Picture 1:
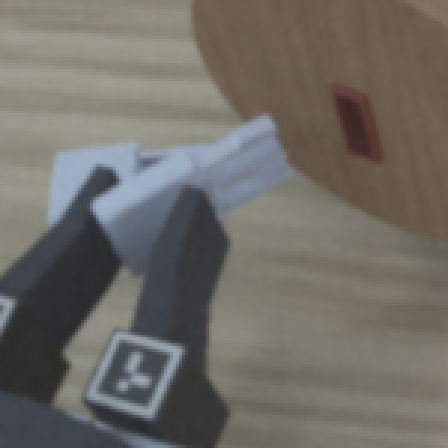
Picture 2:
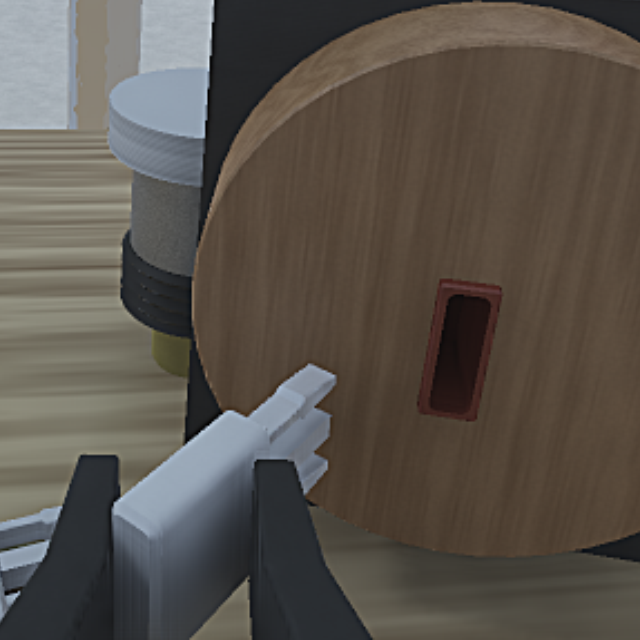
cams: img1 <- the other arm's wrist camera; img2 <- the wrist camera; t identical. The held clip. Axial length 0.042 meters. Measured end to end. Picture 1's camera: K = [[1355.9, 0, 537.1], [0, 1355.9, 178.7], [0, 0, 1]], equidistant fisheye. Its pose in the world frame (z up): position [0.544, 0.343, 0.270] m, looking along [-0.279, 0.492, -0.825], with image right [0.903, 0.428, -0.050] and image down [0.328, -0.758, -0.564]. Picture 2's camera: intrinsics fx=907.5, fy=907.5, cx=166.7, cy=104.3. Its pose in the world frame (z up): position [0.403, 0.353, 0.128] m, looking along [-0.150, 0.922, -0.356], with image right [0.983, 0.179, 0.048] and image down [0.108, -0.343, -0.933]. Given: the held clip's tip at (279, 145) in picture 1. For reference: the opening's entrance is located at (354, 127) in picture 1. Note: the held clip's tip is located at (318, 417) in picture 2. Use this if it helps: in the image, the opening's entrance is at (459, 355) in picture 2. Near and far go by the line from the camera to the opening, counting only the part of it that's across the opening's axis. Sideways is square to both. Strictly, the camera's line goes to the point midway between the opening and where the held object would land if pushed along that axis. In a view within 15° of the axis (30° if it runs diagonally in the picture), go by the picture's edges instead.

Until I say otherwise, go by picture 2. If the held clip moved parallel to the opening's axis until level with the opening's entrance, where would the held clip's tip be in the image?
(318, 401)
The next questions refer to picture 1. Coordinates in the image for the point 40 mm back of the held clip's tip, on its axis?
(120, 237)
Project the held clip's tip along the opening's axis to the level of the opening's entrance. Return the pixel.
(288, 132)
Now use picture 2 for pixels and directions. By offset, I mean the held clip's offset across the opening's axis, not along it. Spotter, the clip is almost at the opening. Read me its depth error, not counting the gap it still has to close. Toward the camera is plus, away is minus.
-8.1 mm
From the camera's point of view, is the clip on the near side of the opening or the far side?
The far side.
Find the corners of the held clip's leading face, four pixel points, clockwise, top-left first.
(308, 363), (335, 375), (327, 470), (301, 457)
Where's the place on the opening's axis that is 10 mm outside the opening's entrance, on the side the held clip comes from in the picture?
(467, 399)
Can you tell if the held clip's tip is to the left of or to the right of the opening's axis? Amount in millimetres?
Left, 21.2 mm
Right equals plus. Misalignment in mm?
-21.2 mm
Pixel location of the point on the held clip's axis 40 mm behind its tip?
(143, 582)
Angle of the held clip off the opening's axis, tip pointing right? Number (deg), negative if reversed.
29.1
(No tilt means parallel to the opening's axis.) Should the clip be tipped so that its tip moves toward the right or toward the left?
Its tip should move toward the left.
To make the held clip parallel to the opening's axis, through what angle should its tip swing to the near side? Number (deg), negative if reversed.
6.3
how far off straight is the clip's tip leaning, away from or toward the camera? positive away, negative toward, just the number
+6.3°
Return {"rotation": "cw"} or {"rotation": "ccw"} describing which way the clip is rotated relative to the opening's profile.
{"rotation": "ccw"}
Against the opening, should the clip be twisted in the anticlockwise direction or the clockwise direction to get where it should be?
clockwise
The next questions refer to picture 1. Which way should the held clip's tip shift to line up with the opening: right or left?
Right
